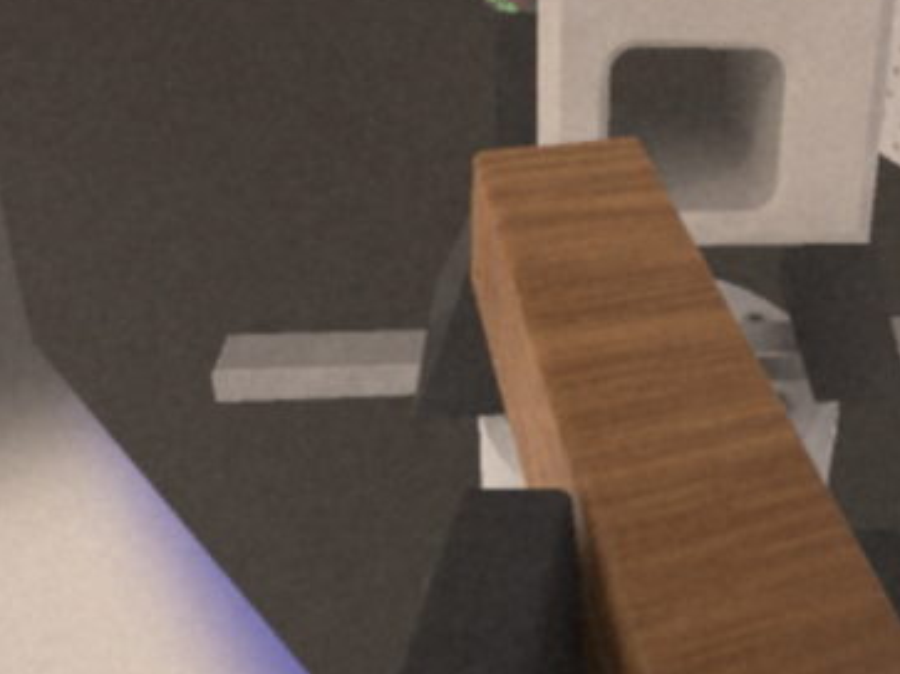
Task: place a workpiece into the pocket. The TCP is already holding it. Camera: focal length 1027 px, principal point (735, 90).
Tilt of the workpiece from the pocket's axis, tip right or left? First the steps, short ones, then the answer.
Tip at (554, 209)
30 mm back along its center line: (659, 477)
If it were straight, that would be at (550, 410)
The difference has a component of 91.5 px right
At about 15.63 px/mm, that's 91.5 / 15.63 = 5.9 mm
Its tail end leans asin(5.9 / 30) = 11° that way, so its tip points left
So: left

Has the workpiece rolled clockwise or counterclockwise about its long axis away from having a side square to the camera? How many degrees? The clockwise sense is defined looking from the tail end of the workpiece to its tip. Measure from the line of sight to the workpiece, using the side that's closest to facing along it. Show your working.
Across its tip, its midline runs from (471, 220) to (632, 200)
Square to the camera, that would run from (476, 241) to (630, 179)
So it's rolled about 19° clockwise
So: clockwise, 19°

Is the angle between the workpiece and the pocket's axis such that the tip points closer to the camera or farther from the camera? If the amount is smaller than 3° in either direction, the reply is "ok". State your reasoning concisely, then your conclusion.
If it were straight, the workpiece would be seen about 25° from end-on
It's seen about 40° from end-on
Its tail end leans 40 - 25 = 15° farther from the camera, so its tip points closer to the camera
So: closer

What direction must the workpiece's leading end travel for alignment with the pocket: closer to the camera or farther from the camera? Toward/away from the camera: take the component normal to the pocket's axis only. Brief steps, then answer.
Tip at (554, 209), pocket at (696, 135)
Gap along the axis ≈ 18.2 mm
Pushed straight in, it lands at (556, 138)
Its miss has a component of 19.7 px closer to the camera
Scale that way ≈ 8.67 px/mm
Offset = 19.7 / 8.67 = 2.3 mm
So: farther

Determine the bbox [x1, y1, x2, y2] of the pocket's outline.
[605, 48, 789, 216]

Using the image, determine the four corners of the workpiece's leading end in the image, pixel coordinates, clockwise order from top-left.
(473, 150), (640, 134), (625, 261), (470, 284)

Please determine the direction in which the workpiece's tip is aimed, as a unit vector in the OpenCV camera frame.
[-0.37, -0.51, 0.78]

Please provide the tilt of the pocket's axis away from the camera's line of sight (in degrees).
22°
